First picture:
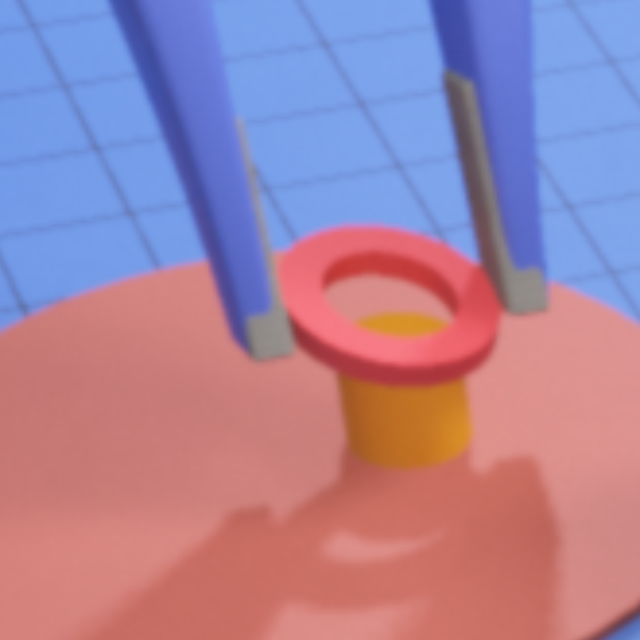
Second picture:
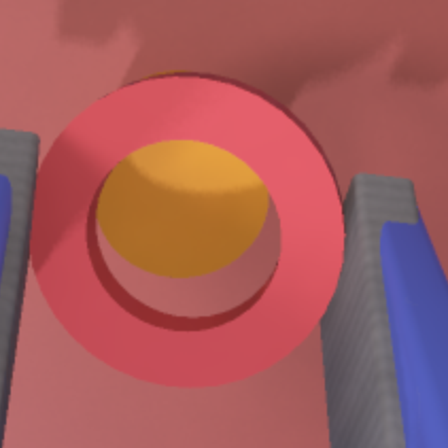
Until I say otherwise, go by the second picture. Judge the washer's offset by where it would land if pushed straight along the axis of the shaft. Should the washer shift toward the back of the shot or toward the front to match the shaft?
Toward the front

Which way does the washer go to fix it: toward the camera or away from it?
Toward the camera, 1.2 mm.

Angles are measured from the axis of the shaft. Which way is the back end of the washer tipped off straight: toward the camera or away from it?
The back end is tipped toward the camera.

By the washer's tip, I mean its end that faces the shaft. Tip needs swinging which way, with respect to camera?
Toward the camera.

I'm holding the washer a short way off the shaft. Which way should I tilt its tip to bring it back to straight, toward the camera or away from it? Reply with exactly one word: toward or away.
toward

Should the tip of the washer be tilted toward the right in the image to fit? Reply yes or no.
no

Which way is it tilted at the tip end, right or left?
right

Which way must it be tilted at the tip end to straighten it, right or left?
left
